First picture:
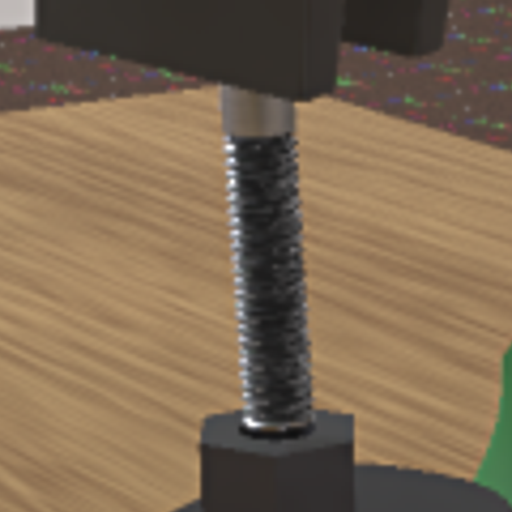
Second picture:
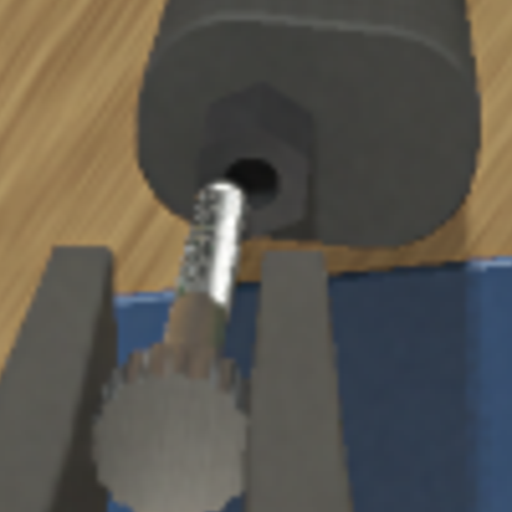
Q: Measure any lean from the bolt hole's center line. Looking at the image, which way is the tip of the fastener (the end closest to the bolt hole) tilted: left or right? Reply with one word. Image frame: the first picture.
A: right
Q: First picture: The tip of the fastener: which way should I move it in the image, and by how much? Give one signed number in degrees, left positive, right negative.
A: 2°
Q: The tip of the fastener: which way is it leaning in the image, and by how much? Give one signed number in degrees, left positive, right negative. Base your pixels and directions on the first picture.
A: -2°
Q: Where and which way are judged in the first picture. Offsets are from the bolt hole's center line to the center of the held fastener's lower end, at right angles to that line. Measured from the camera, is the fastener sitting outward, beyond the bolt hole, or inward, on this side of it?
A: Inward
